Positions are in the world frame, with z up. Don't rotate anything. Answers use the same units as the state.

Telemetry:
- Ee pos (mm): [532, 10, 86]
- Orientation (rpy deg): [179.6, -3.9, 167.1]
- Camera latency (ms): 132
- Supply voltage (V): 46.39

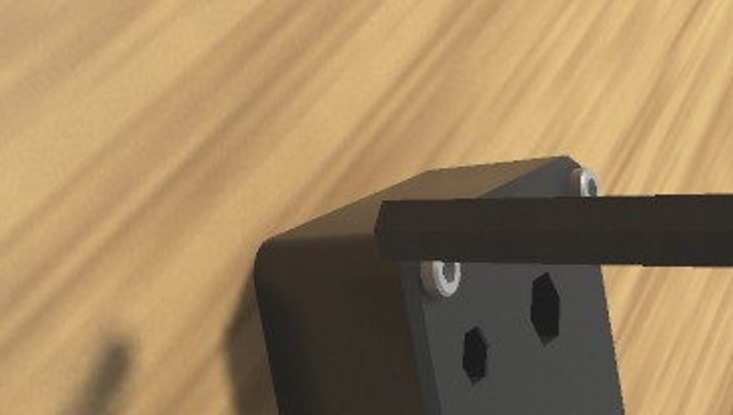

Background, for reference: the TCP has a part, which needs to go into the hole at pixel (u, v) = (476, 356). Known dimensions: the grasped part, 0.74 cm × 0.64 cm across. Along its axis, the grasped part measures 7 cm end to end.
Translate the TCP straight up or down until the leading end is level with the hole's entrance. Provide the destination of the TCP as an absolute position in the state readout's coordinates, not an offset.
[532, 10, 80]
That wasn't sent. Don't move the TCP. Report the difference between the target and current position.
[0, 0, 0]
